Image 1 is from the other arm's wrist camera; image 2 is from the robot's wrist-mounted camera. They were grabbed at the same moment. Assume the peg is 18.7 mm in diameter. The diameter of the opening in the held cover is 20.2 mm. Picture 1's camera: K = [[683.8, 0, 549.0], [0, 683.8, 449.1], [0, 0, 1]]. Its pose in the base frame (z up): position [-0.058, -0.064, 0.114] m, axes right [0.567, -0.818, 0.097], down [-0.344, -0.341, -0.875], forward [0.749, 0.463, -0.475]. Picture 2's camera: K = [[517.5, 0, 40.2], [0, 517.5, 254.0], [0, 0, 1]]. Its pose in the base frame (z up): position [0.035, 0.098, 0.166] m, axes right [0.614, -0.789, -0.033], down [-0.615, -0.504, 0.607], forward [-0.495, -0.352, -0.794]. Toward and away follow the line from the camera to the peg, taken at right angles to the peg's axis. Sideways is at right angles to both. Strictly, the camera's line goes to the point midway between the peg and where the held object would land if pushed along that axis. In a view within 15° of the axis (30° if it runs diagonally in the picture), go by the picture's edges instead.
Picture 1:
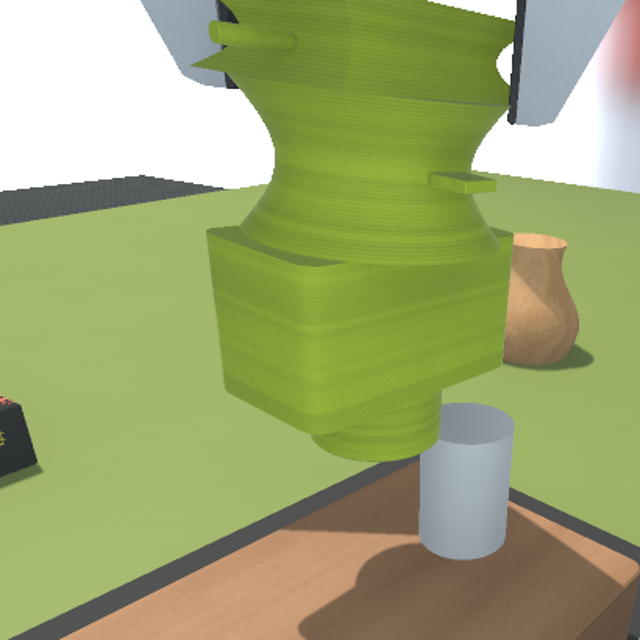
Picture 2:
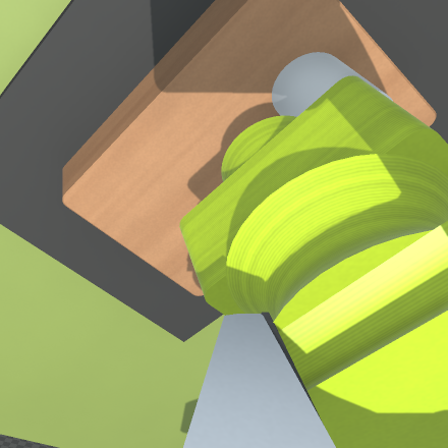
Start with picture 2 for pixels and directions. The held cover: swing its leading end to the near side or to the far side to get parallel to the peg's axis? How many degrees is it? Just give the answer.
1° to the far side
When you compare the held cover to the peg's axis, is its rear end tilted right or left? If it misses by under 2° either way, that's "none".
none
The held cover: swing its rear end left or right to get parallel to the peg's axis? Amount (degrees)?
1° left
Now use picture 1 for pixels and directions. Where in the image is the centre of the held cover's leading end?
(376, 431)
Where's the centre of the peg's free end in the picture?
(467, 422)
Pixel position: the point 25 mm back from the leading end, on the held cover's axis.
(376, 300)
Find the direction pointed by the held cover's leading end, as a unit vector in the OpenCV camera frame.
[-0.12, 0.87, 0.47]
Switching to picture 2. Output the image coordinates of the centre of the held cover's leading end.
(271, 161)
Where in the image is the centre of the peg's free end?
(352, 129)
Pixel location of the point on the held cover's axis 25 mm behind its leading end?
(313, 220)
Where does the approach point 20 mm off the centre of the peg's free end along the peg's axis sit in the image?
(397, 171)
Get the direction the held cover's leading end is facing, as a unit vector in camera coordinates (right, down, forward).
[0.01, -0.61, 0.79]
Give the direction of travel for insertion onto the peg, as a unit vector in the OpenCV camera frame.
[0.03, -0.61, 0.79]
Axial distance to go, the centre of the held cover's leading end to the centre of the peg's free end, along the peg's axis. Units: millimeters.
1.0 mm
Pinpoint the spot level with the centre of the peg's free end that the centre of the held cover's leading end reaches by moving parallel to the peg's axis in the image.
(269, 160)
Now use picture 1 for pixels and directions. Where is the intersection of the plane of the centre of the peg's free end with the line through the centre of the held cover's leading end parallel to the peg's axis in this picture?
(376, 436)
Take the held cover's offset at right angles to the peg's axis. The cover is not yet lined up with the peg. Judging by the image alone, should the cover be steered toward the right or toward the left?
Toward the right
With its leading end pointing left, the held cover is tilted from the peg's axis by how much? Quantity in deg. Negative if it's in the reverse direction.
1
